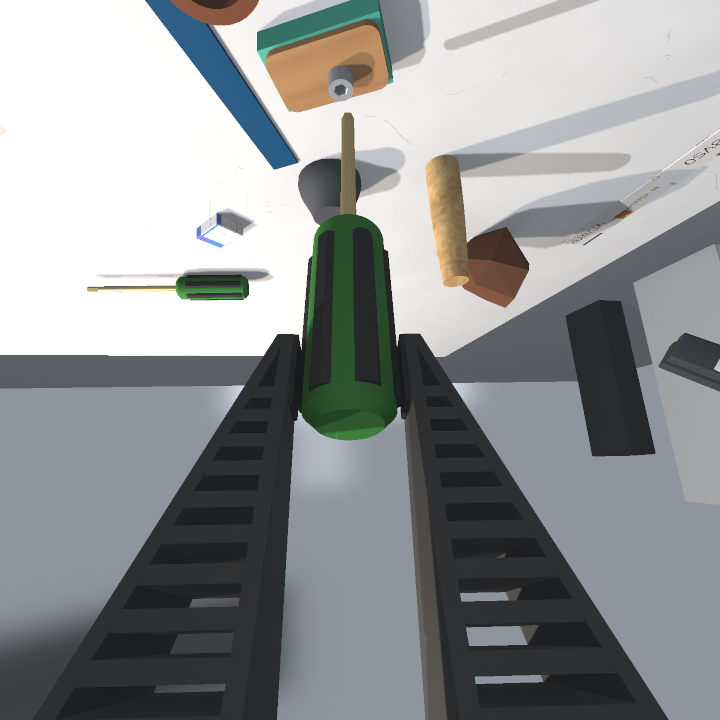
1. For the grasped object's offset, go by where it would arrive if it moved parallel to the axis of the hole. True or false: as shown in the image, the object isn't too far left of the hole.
True
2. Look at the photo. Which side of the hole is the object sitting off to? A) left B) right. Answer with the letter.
B
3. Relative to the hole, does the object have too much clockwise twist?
Yes.
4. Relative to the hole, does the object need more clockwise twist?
No.
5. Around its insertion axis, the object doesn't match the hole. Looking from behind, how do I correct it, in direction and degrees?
Counter-clockwise by 16.7°
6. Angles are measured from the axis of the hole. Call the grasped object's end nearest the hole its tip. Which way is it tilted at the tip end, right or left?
right
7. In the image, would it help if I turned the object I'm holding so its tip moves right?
No
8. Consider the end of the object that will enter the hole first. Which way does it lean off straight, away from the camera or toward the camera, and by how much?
Away from the camera, 21.3°
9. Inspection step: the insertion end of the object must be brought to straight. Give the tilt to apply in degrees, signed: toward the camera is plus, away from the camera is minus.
21.3°
